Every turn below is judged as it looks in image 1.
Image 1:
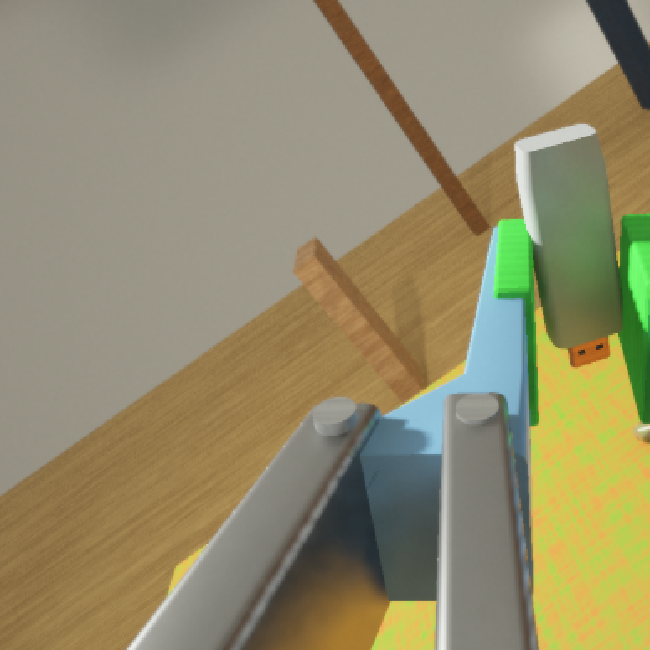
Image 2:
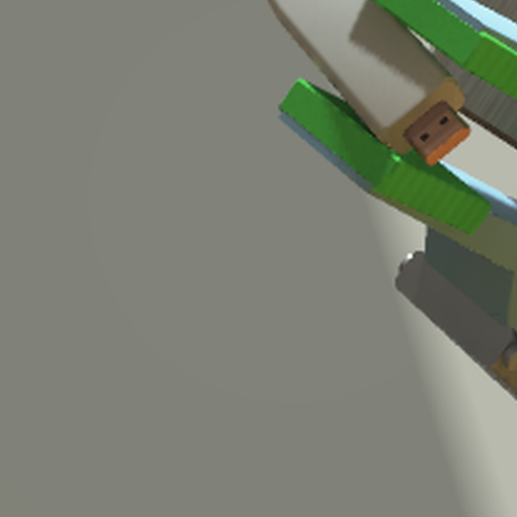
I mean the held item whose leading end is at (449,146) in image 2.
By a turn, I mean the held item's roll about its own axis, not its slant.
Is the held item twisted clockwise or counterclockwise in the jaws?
counterclockwise

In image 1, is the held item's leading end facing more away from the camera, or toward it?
away

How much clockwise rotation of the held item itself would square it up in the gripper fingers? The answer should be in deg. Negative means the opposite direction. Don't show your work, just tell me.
+15

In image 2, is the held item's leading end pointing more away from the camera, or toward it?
toward
